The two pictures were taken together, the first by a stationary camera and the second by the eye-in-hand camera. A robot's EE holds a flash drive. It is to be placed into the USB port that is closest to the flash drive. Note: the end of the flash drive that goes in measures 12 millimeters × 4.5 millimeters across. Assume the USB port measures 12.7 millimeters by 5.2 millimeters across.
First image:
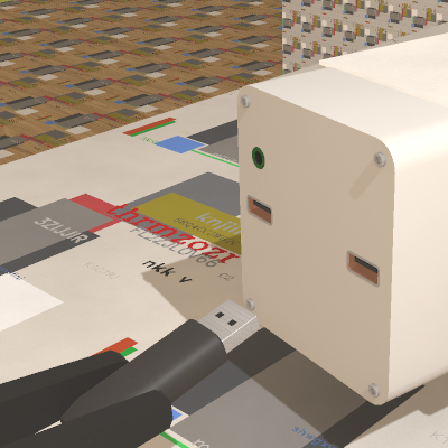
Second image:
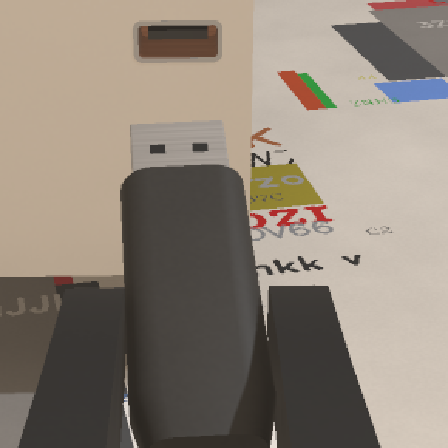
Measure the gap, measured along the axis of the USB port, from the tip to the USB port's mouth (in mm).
40.5
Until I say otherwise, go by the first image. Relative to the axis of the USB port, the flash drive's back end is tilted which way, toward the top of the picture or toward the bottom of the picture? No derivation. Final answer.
Down
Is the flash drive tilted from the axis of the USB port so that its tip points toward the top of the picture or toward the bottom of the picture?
Up
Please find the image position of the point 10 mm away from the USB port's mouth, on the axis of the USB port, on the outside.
(335,278)
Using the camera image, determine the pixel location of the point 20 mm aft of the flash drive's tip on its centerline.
(184,357)
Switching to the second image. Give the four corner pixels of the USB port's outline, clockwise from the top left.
(137,25), (217,24), (217,57), (139,58)
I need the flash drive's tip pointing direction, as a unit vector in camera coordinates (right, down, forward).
[-0.07, -0.75, 0.66]
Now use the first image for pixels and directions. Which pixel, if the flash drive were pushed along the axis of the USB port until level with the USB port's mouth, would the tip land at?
(363,268)
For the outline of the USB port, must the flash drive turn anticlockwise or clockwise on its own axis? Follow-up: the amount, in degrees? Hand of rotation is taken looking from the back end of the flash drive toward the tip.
0°
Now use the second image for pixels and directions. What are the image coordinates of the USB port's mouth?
(178,41)
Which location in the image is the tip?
(176,135)
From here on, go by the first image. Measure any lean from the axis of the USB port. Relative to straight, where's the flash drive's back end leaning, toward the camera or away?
It's leaning away from the camera.
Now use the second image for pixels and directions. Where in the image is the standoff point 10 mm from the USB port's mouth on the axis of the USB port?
(177,61)
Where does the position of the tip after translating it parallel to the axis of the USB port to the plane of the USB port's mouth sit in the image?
(178,41)
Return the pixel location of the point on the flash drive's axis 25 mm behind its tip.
(189,267)
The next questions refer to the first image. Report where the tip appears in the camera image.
(244,313)
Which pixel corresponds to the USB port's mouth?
(362,268)
